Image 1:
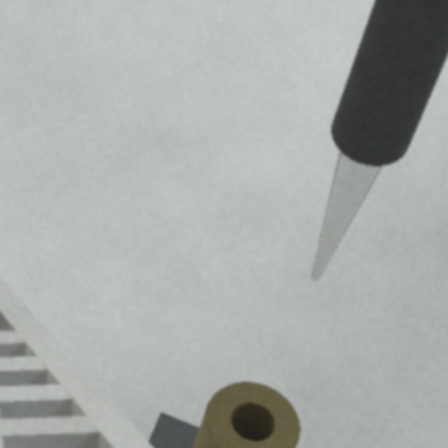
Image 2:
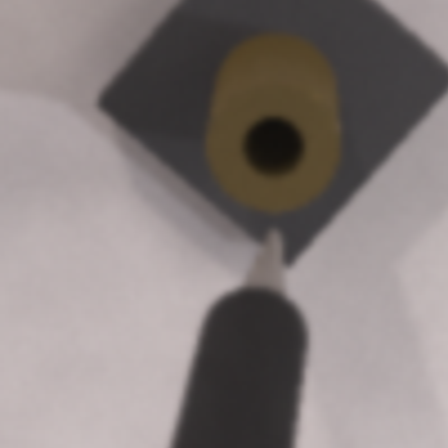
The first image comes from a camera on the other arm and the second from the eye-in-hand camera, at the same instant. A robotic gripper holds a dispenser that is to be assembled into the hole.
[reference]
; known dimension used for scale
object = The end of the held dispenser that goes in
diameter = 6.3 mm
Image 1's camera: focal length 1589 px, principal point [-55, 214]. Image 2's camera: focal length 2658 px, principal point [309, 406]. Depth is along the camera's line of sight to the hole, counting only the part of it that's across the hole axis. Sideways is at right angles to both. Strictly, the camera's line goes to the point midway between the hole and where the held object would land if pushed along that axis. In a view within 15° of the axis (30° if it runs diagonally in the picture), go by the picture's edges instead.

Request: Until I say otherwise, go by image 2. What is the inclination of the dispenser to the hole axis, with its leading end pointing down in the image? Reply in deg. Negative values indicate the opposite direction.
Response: -3
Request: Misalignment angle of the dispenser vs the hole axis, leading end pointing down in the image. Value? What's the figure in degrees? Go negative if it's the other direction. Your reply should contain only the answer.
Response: -3
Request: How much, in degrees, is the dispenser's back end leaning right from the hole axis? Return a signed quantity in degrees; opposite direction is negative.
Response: -2
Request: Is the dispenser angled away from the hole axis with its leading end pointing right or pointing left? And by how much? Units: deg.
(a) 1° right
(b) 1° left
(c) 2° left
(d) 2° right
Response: d
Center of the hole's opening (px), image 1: [253, 421]
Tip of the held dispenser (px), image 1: [315, 277]
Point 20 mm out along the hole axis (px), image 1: [278, 356]
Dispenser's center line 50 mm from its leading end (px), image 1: [403, 48]
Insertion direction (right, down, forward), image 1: [-0.04, 0.60, 0.80]
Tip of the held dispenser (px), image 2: [274, 235]
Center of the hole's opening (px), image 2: [273, 147]
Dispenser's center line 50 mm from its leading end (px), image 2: [242, 399]
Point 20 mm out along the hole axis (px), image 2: [271, 183]
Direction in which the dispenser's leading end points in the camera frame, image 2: [0.04, -0.33, 0.94]
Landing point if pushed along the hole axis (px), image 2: [277, 153]
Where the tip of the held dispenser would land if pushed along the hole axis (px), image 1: [257, 425]
